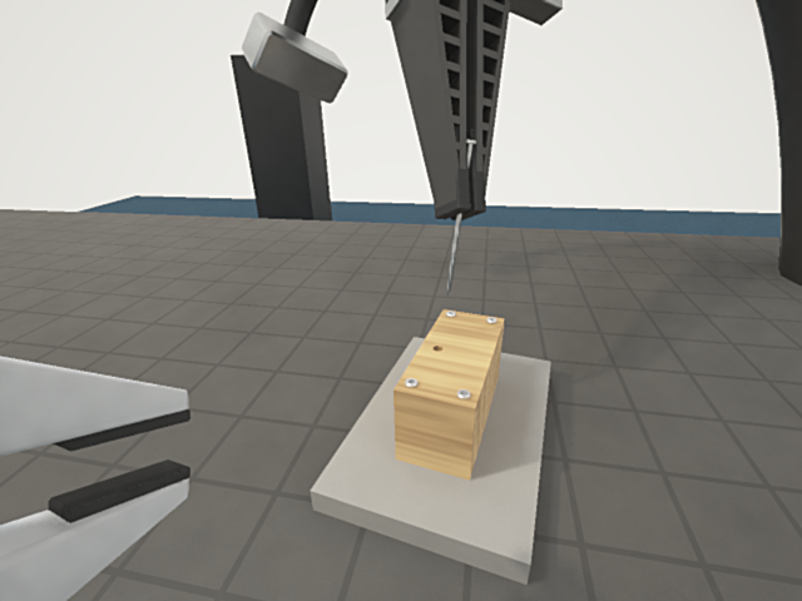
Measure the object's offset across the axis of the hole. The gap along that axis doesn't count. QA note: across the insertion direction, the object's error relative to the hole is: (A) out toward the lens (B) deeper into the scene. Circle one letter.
B
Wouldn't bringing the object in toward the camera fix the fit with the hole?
Yes
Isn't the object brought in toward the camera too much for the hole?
No
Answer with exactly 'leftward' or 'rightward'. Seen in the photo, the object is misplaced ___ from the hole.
rightward
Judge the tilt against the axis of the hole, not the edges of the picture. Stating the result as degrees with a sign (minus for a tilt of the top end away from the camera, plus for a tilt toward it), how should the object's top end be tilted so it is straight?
+12°
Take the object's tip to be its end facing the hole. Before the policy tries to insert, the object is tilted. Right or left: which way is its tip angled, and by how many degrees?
Left, 7 degrees
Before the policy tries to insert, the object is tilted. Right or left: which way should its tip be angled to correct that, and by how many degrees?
Right, 7 degrees
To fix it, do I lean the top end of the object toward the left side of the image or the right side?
Left side
